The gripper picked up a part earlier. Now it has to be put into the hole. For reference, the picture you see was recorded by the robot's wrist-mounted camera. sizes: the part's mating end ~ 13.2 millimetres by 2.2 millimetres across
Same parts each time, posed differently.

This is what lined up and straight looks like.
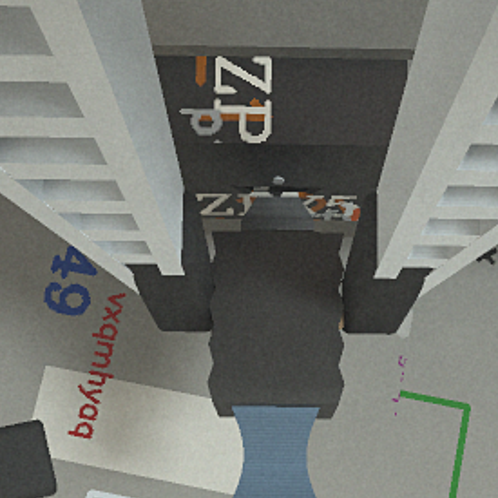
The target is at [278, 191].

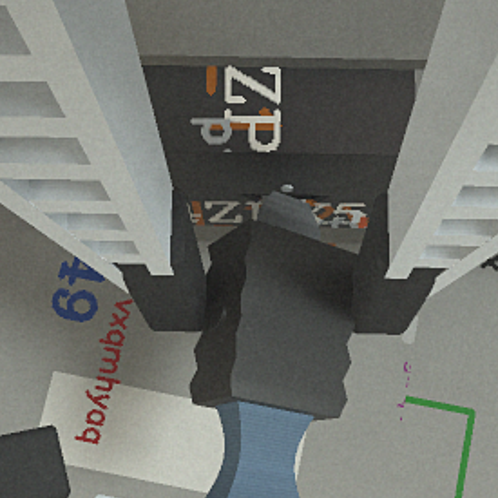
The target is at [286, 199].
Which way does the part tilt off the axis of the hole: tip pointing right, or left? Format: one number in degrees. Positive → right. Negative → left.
6

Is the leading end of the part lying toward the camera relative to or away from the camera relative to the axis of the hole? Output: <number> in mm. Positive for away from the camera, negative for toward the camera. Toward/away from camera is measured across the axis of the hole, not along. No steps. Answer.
-2

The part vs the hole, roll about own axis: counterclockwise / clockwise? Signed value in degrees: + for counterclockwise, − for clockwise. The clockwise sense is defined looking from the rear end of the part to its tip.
-29
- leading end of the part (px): [289, 198]
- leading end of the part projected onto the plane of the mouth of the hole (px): [289, 195]
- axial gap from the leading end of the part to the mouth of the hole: 1 mm

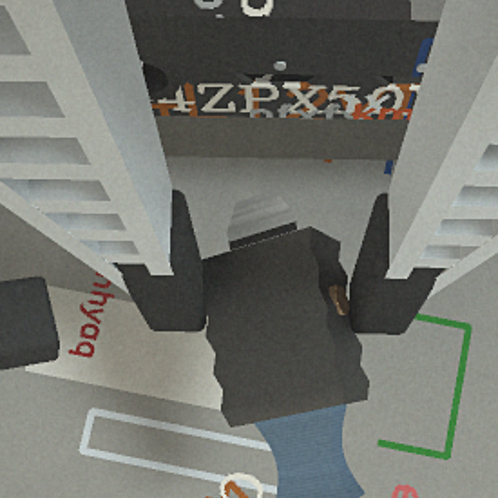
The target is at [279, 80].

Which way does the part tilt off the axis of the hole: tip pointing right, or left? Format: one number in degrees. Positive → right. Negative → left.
-12

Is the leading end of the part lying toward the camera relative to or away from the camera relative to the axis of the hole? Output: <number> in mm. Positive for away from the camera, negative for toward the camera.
1

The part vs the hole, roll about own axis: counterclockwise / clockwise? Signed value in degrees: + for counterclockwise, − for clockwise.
23
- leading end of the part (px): [256, 197]
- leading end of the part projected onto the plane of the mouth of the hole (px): [258, 82]
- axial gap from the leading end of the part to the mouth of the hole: 22 mm

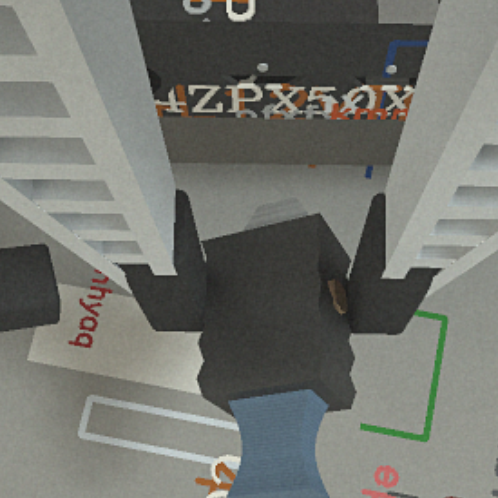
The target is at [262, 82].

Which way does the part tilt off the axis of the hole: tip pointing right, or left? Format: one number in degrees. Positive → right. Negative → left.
0

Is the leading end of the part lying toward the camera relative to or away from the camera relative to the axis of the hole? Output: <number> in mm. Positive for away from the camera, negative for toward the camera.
-5

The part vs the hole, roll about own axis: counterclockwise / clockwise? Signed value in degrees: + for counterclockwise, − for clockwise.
24
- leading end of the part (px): [277, 203]
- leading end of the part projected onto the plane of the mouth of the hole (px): [279, 65]
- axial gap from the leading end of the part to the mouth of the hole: 29 mm

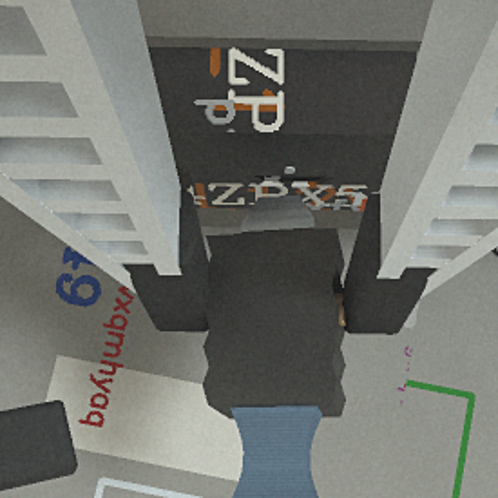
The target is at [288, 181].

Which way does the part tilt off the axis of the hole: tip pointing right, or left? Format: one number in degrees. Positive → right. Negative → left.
0

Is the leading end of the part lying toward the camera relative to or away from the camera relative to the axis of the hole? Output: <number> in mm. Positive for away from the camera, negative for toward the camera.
-3

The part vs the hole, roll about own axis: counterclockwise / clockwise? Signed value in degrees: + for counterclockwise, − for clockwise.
10
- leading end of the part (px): [279, 197]
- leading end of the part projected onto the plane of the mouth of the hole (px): [279, 174]
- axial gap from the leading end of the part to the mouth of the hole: 5 mm

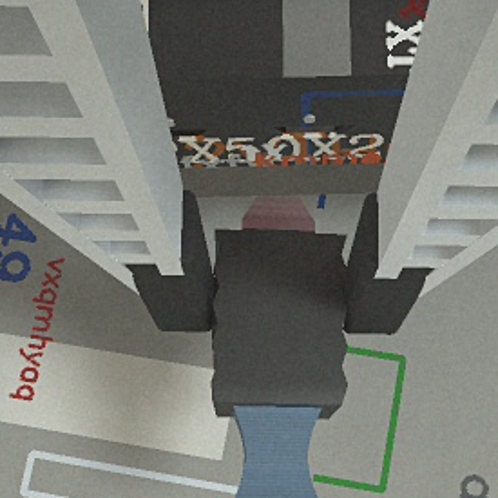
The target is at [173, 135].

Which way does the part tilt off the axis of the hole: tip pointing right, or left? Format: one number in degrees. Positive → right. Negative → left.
1

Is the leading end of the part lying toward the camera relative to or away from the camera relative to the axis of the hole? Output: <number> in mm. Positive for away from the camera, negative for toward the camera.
-2

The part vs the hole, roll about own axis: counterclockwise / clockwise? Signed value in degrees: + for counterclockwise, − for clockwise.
-6
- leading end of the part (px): [278, 197]
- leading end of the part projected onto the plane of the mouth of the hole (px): [277, 133]
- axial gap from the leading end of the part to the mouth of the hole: 13 mm

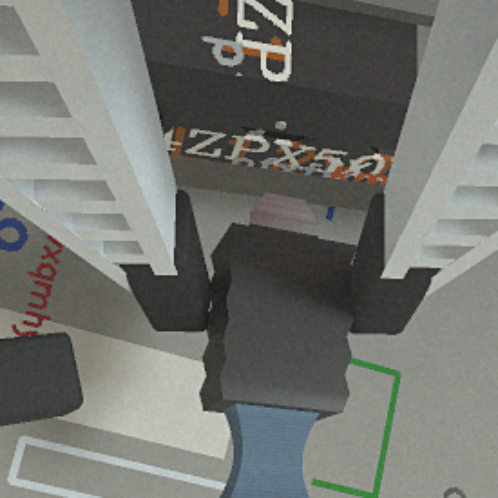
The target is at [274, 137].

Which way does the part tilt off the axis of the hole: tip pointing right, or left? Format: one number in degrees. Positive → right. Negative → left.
2

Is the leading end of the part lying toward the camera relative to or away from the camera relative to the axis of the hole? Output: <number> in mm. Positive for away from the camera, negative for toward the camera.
0

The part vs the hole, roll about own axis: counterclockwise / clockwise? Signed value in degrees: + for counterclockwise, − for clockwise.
-4
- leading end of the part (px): [285, 197]
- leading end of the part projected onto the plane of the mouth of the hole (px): [286, 136]
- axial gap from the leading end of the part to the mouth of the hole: 12 mm

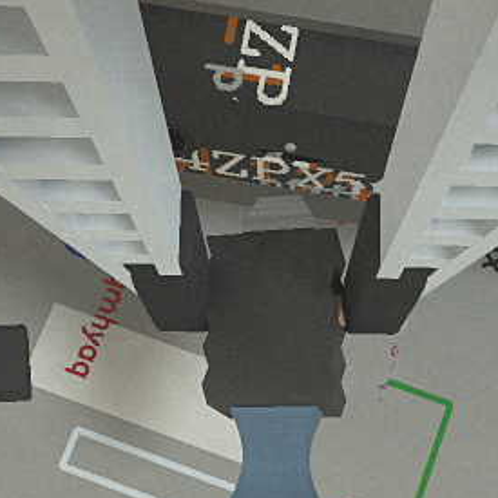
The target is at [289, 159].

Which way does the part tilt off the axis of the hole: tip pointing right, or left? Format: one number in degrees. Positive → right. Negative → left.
-9

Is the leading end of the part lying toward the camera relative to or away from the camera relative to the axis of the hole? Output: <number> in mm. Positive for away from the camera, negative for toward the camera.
-5

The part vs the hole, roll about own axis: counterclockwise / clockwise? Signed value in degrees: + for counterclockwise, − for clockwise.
11
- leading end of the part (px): [279, 197]
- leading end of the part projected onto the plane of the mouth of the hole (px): [289, 144]
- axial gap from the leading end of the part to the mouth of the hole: 11 mm
